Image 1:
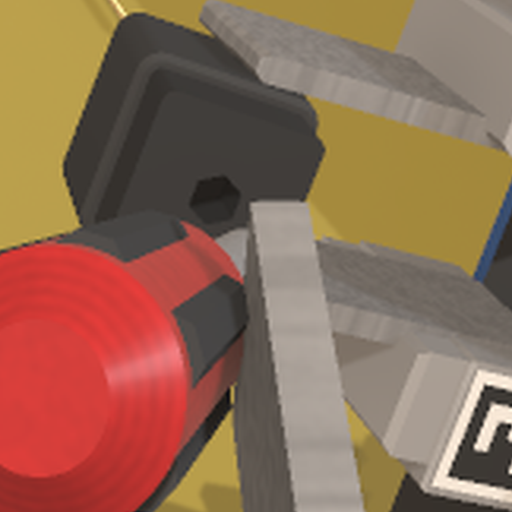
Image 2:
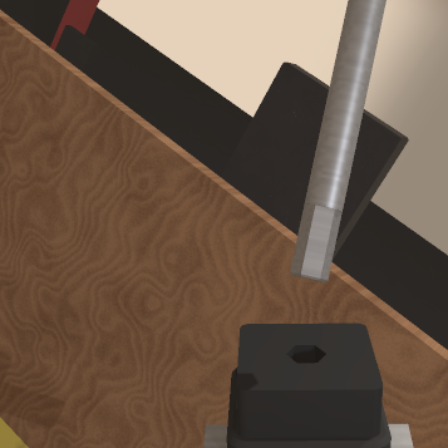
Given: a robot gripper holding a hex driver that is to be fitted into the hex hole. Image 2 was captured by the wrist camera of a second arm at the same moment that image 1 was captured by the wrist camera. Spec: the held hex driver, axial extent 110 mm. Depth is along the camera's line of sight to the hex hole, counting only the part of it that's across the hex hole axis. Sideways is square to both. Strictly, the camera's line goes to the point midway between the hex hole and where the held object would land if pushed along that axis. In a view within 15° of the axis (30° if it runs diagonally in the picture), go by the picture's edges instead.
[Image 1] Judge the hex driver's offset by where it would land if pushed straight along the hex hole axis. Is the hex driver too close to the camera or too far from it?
Too far
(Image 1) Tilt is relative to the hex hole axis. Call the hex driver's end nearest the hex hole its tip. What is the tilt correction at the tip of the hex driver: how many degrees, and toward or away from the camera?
27° toward the camera
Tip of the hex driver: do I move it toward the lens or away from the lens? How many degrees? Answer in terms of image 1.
Toward the lens, 27°
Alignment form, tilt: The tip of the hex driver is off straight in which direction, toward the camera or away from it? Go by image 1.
The tip is off straight by 27° away from the camera.
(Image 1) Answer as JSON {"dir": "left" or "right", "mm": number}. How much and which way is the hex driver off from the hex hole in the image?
{"dir": "right", "mm": 0.8}
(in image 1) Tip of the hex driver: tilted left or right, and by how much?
Right by 6°
